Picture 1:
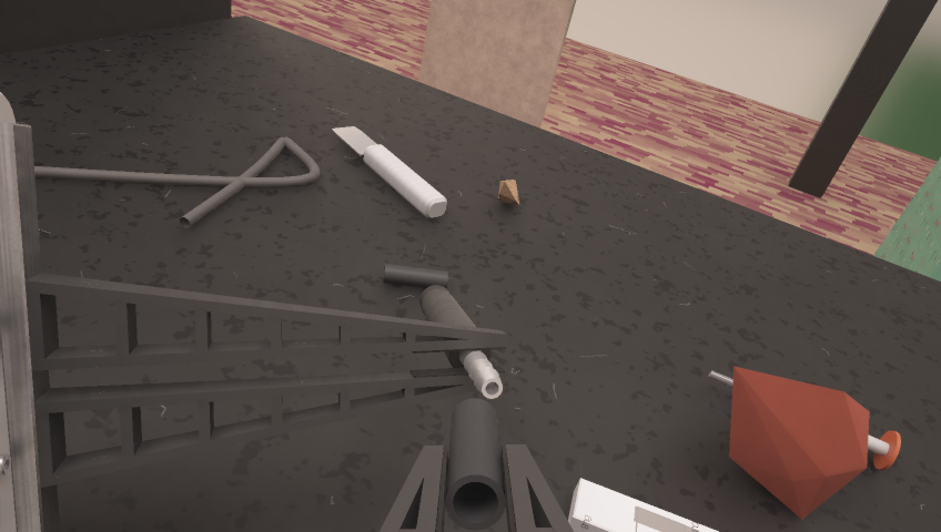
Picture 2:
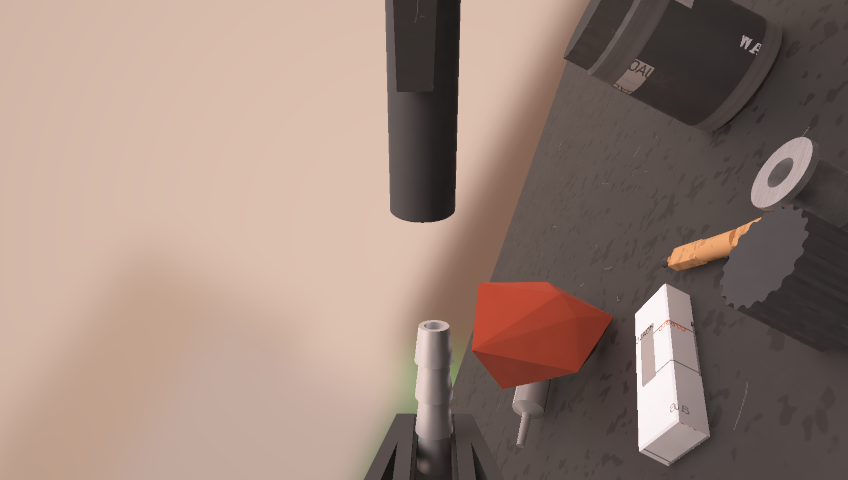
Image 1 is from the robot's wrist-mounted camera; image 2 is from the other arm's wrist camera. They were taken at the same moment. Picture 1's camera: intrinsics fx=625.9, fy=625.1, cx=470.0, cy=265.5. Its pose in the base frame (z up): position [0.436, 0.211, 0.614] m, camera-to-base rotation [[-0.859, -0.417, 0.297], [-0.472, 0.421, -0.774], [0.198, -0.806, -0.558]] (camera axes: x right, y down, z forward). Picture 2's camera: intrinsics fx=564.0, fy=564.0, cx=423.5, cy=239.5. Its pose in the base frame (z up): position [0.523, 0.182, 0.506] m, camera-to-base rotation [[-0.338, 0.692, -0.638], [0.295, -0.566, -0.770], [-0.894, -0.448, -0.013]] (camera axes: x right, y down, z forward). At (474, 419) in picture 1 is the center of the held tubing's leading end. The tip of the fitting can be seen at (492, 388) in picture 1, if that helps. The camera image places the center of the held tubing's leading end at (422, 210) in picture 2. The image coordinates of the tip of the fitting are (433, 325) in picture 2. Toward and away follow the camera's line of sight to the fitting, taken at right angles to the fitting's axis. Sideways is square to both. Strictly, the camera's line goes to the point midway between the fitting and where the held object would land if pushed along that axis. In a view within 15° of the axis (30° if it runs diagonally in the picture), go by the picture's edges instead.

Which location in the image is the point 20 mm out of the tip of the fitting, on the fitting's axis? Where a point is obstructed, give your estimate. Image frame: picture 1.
(512, 419)
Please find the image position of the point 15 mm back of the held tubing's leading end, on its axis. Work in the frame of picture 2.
(422, 116)
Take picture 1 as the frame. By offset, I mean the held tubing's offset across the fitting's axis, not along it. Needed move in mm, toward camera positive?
-6 mm
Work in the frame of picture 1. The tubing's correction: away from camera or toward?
Away from the camera.
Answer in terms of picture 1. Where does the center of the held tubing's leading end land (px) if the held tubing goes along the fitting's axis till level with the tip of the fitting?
(456, 383)
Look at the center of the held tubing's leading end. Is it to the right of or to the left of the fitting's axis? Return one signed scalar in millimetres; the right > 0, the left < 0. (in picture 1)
-7
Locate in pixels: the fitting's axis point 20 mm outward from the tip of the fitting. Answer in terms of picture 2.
(433, 219)
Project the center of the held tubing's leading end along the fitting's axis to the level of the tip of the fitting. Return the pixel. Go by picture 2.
(423, 347)
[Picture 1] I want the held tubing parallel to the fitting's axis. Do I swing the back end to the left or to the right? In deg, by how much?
Right, 10.1°
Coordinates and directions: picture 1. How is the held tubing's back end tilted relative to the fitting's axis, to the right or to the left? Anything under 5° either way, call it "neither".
Left
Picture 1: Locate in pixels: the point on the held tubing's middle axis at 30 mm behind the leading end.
(475, 489)
